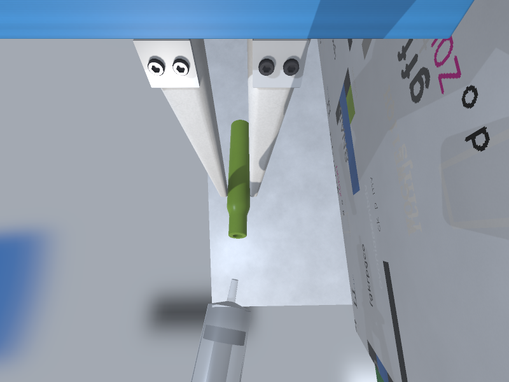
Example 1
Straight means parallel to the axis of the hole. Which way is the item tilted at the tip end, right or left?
Right
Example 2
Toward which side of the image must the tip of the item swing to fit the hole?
Left
